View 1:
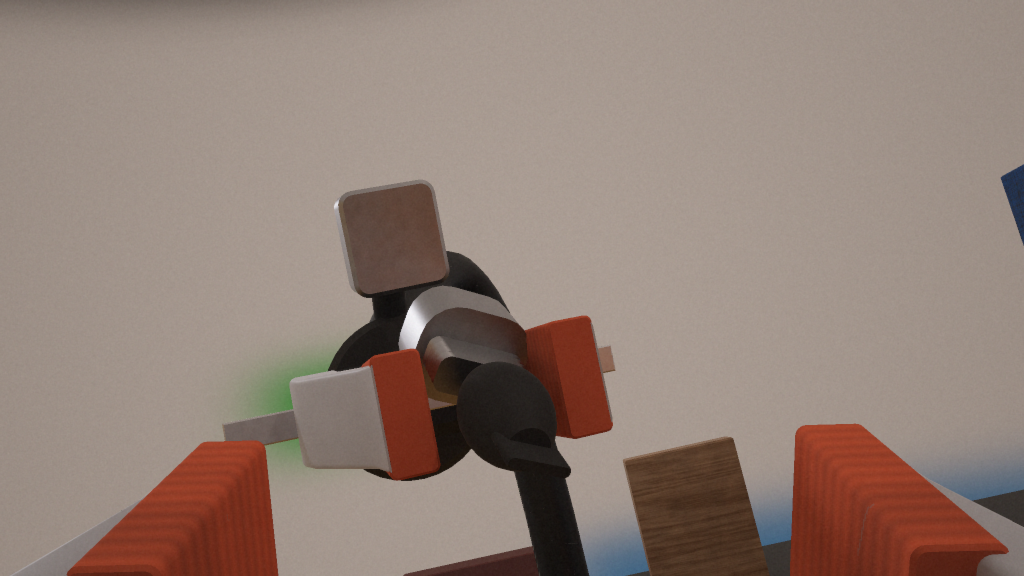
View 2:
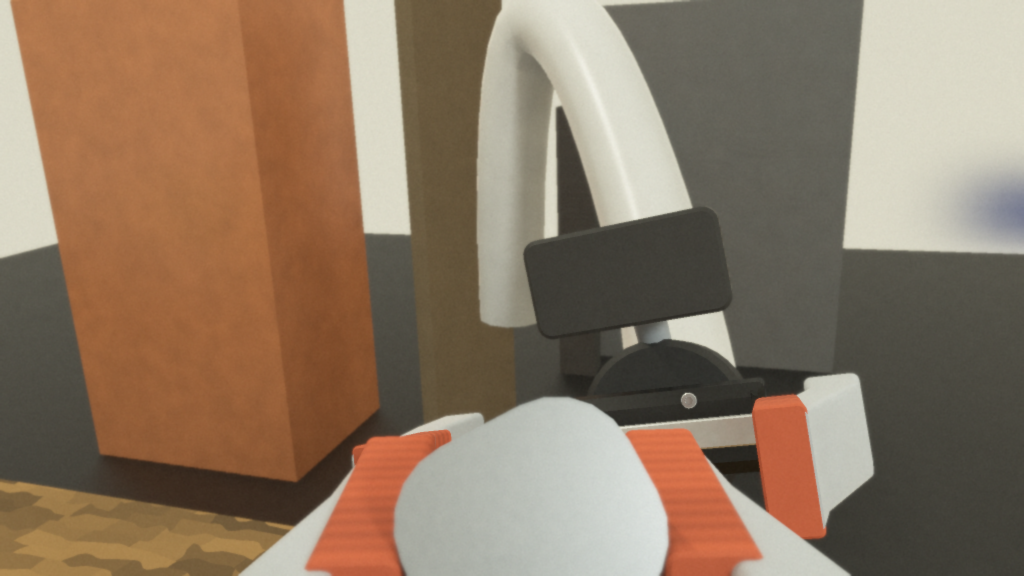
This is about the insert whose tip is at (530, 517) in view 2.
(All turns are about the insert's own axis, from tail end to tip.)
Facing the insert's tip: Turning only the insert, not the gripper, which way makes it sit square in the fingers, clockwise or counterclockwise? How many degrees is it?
Counterclockwise, 26°

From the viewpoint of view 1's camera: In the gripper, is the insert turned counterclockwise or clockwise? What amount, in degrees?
Clockwise, 26°

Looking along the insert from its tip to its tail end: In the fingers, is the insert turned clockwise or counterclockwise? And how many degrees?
Clockwise, 26°

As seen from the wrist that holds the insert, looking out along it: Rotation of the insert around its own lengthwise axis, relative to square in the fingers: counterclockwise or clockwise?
Counterclockwise
